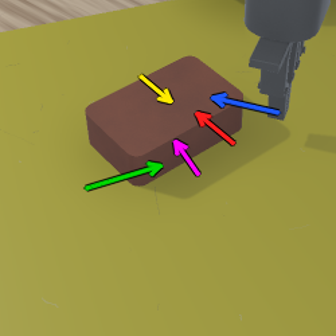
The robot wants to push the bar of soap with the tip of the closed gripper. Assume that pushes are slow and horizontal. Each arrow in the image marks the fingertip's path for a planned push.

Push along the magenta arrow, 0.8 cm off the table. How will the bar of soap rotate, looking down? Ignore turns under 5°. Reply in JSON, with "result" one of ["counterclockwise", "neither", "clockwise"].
{"result": "neither"}
